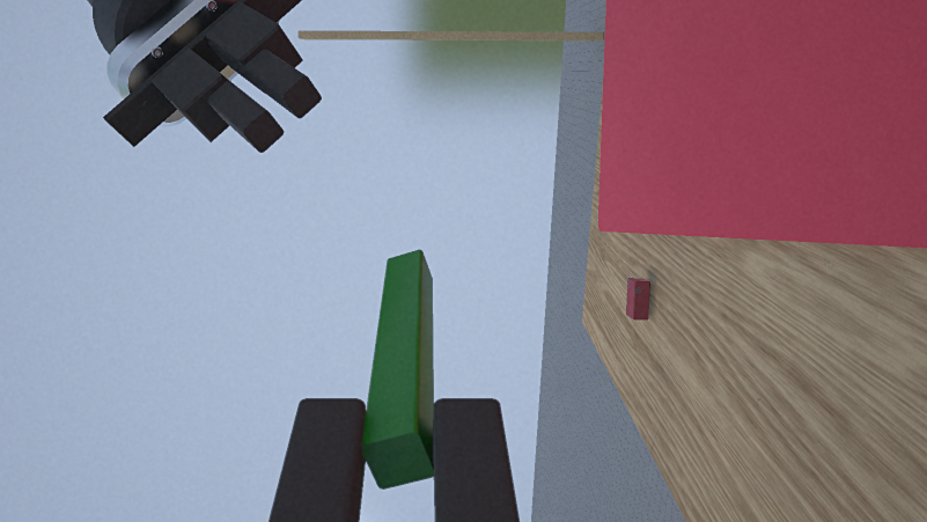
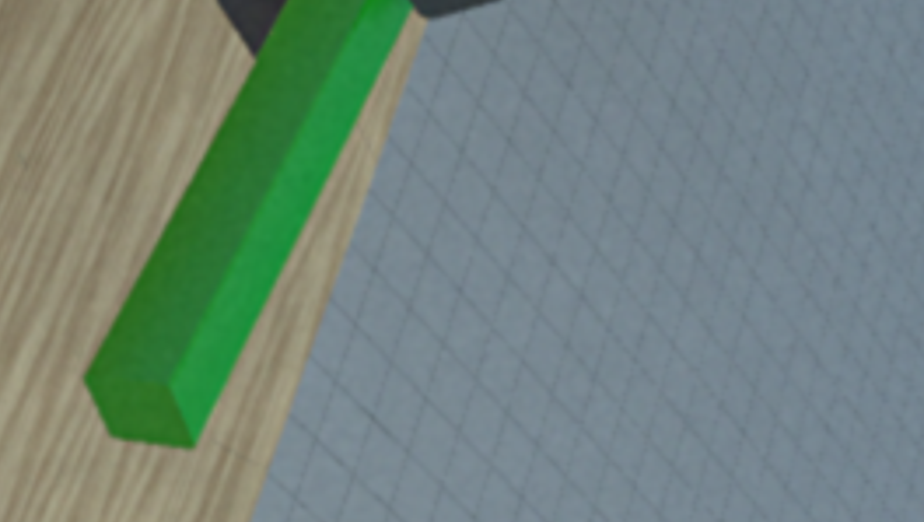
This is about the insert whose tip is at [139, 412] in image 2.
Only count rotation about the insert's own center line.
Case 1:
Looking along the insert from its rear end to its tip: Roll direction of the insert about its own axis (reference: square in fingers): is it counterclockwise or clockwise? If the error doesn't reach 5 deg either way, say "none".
counterclockwise
